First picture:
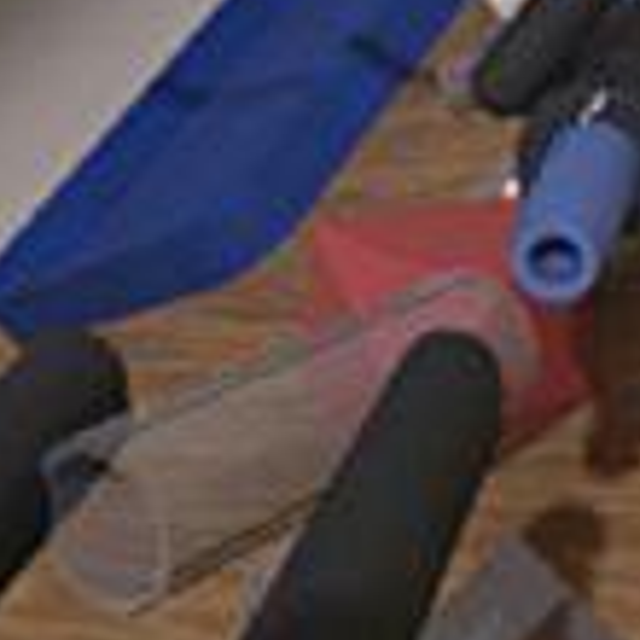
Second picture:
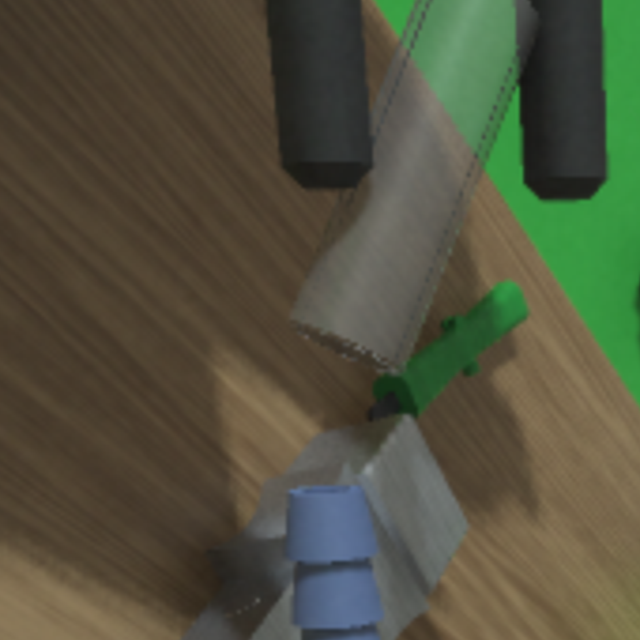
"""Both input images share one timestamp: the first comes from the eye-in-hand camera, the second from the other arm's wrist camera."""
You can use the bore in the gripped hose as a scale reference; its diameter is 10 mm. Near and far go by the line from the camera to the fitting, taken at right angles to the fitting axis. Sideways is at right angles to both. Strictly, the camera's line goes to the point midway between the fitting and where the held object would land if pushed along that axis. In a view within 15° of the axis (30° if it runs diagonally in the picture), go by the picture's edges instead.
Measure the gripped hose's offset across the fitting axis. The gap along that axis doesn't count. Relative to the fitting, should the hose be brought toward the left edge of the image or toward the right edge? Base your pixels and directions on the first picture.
It should be brought toward the right edge.
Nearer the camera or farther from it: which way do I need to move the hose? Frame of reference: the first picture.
Nearer the camera.
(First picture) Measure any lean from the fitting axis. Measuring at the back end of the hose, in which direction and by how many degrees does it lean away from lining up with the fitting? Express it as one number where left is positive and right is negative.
+25°
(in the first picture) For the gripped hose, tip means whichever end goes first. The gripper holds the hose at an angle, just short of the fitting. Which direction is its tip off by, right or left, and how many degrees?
Right, 25 degrees
